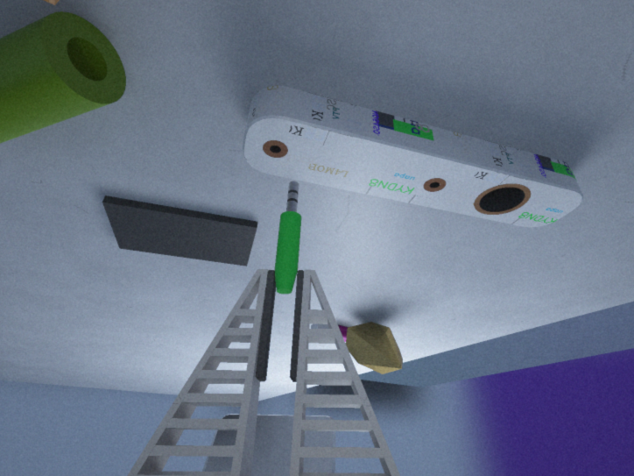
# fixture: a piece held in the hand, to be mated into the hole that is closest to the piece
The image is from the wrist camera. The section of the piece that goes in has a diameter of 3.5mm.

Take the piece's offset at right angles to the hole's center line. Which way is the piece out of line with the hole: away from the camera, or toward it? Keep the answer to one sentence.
It is out of line away from the camera.

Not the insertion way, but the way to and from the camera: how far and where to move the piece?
2.4 mm closer to the camera

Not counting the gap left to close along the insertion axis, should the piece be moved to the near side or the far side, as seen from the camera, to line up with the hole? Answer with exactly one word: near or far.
near

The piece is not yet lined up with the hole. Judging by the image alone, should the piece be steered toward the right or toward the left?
Toward the left
